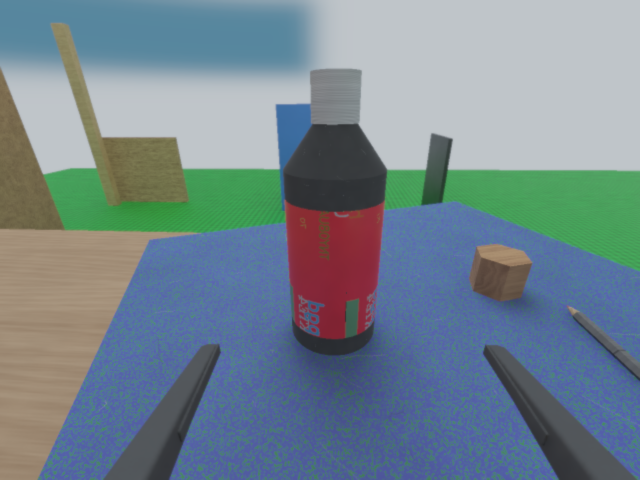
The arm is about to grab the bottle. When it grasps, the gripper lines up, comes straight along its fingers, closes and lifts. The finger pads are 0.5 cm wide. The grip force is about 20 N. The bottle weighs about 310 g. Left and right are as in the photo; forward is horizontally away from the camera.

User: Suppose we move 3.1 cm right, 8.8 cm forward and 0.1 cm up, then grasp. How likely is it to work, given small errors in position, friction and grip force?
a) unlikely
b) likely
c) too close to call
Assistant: a

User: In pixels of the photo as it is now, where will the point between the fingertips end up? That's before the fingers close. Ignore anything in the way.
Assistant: (385, 245)

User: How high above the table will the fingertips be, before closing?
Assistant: 7.2 cm
